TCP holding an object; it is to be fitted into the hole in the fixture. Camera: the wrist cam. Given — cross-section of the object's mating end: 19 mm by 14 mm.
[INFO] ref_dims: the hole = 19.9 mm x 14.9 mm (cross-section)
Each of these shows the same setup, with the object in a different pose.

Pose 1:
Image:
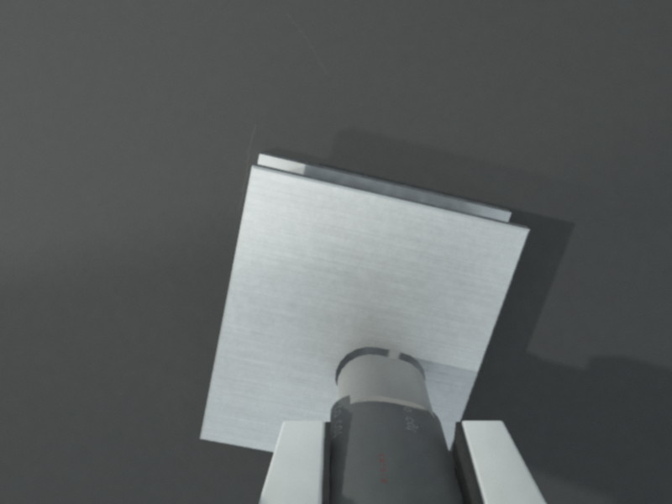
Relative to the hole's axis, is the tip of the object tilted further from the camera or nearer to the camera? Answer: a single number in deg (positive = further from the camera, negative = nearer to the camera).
0
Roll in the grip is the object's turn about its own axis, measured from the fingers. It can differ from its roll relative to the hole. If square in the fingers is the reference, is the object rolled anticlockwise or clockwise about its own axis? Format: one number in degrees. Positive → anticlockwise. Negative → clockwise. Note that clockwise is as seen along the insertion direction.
-14
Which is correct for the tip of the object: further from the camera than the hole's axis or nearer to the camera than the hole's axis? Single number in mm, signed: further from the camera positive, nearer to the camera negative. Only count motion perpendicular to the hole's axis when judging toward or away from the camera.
0
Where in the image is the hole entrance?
(380, 379)
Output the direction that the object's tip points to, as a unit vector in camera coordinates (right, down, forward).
[-0.01, -0.34, 0.94]

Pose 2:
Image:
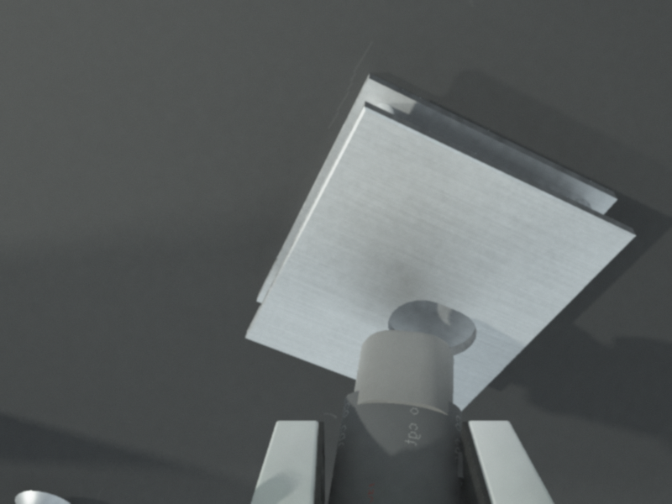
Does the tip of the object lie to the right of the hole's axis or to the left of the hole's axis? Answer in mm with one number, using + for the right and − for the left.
-5
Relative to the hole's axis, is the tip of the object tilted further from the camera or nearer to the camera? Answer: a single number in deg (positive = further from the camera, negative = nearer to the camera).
-7
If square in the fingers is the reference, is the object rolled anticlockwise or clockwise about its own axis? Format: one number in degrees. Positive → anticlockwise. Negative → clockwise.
+2
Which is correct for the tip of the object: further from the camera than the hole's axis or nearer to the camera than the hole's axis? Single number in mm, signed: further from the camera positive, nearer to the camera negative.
-3
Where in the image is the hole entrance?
(432, 329)
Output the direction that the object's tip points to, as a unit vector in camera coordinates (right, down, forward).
[0.15, -0.70, 0.70]
